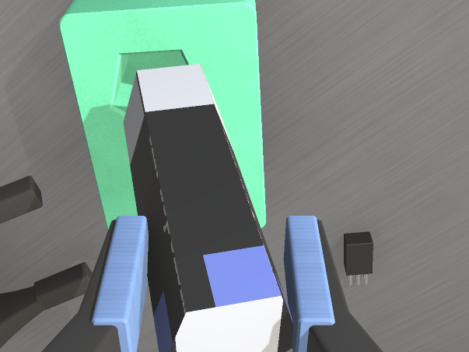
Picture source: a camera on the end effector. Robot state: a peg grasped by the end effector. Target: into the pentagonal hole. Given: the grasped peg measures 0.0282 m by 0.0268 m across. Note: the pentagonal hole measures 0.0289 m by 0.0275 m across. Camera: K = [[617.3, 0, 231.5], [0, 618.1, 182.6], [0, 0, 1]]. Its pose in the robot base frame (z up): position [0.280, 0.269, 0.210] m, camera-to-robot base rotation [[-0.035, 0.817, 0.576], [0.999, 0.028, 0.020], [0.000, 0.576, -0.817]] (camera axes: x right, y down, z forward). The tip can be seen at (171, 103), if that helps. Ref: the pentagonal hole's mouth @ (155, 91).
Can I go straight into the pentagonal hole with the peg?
No. Swing the peg's rear end 14° left and 4° closer to the camera, pivoting on its tip. Turn it 4° counterclockwise, as seen from its rear end. Shift the peg 5 mm left and 6 mm farther from the camera. Then slide it straight in.

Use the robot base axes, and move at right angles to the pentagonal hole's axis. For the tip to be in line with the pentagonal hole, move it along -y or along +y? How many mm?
-y, 6 mm

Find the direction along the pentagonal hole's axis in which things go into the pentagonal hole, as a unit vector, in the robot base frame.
[0.00, 0.00, -1.00]

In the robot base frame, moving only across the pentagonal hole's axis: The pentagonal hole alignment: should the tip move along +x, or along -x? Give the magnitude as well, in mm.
+x, 5 mm

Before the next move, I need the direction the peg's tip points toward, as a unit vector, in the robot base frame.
[-0.11, -0.22, -0.97]

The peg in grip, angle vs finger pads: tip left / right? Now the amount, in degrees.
Left, 13°

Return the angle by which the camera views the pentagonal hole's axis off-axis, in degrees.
28°

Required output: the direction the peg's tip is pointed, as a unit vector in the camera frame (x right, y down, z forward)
[-0.22, -0.66, 0.72]

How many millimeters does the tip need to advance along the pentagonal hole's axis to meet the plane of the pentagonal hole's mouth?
16 mm

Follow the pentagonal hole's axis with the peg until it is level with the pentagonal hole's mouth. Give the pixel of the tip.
(175, 78)
